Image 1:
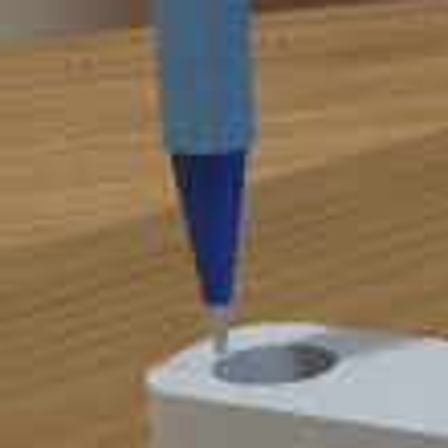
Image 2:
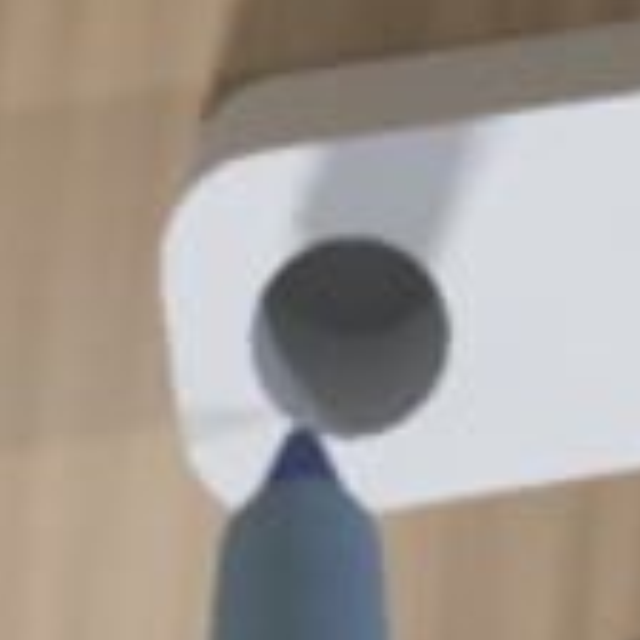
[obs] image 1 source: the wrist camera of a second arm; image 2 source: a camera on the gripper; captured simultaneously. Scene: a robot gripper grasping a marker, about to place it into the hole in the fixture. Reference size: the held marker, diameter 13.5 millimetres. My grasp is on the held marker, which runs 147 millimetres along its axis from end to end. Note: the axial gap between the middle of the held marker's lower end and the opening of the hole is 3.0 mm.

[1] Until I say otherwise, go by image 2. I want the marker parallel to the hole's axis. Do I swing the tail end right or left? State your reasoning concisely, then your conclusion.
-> Leading end at (302, 419)
30 mm back along its center line: (300, 552)
If it were straight, that would be at (285, 553)
The difference has a component of 14.6 px right
At about 12.3 px/mm, that's 14.6 / 12.3 = 1.2 mm
Its tail end leans asin(1.2 / 30) = 2° that way, so its leading end points left
Answer: left
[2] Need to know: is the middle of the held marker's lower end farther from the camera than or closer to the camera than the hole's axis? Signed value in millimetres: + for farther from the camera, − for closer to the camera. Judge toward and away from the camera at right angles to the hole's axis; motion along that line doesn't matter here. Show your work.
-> Image 2: leading end at (302, 419), hole at (350, 337)
Image 1: leading end at (220, 353), hole at (274, 364)
Let g be the gap along the axis, d the offset away from image 2's camera, and s the offset to the right in image 2
s ≈ -3.7 mm
In image 2 it looks 7.5 mm out along the axis: 0.31 g + 0.95 d + 0.02 s = 7.5
In image 1 it looks 2.3 mm out along the axis: 0.95 g - 0.21 d - 0.24 s = 2.3
Solving: g = 3.0 mm, d = 7.0 mm
Answer: +7.0
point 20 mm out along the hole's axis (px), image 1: (263, 234)
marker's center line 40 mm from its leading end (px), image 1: (205, 86)
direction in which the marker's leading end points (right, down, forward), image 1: [0.03, 0.95, 0.31]
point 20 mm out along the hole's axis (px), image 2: (344, 413)
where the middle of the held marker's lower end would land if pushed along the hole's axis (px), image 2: (303, 408)
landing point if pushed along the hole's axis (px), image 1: (222, 372)
